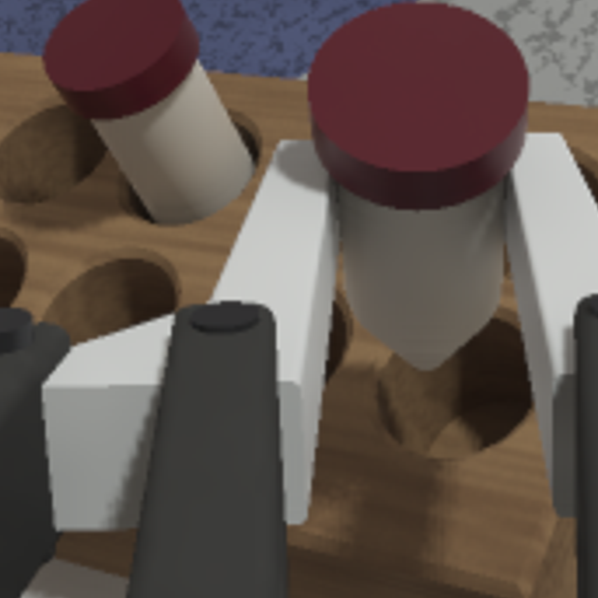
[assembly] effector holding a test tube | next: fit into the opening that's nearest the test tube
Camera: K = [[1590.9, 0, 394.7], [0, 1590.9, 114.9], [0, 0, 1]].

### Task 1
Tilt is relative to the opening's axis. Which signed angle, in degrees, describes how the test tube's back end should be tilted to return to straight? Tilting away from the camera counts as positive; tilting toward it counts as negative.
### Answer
+10°

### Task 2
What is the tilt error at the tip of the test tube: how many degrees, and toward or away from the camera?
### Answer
10° away from the camera

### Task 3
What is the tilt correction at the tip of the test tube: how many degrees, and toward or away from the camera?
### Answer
10° toward the camera

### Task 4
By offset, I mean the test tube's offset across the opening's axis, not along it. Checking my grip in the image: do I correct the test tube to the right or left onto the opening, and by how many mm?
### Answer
Right, 2 mm

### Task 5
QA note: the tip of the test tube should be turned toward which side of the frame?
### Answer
Right

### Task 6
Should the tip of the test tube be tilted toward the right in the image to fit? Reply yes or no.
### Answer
yes

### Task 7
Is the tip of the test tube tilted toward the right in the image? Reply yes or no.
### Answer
no

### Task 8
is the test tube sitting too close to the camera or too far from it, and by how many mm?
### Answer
too close to the camera, 3 mm

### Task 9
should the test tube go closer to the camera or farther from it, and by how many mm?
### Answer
farther from the camera, 3 mm
